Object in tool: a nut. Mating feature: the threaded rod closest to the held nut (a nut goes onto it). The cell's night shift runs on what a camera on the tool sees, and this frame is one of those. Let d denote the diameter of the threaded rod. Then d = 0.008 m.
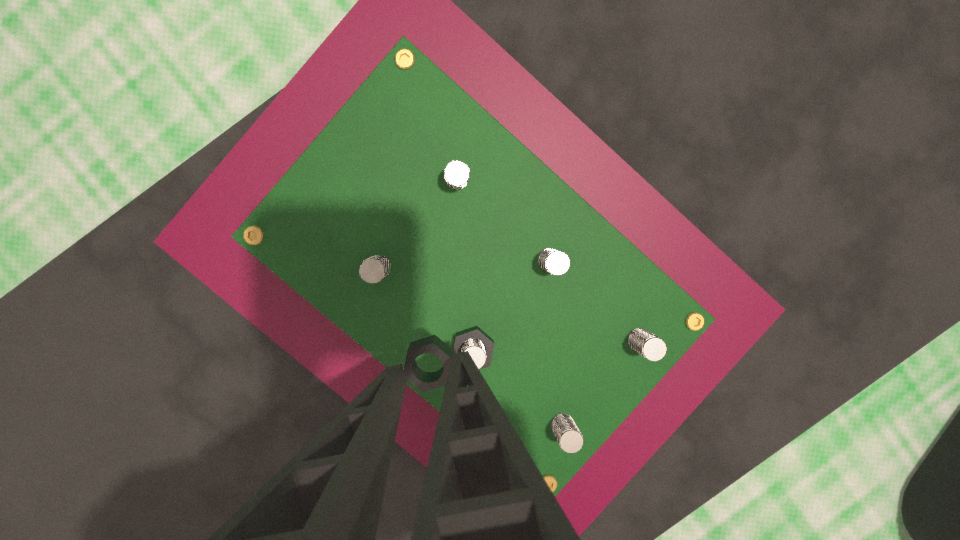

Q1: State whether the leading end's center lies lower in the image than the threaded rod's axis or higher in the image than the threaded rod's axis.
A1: Higher
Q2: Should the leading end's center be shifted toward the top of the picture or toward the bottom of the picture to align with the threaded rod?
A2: Down
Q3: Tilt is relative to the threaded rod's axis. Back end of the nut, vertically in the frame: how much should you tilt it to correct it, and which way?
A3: 9°, up
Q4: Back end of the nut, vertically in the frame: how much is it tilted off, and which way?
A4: 9°, down
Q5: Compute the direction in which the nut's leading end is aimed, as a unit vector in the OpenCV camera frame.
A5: [0.00, -0.24, 0.97]
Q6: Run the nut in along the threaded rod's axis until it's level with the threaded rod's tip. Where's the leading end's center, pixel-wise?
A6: (432, 348)
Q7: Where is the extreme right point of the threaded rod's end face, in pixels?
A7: (486, 357)
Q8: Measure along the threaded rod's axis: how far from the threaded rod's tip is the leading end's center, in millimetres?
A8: Can't tell exactly from nearly end-on: about 4 to 22 mm. A side view would help.
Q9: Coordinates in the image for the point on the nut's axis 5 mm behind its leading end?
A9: (428, 365)
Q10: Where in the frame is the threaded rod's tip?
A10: (473, 358)
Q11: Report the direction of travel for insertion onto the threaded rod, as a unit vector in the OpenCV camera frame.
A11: [-0.04, -0.08, 1.00]
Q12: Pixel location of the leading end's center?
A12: (430, 358)
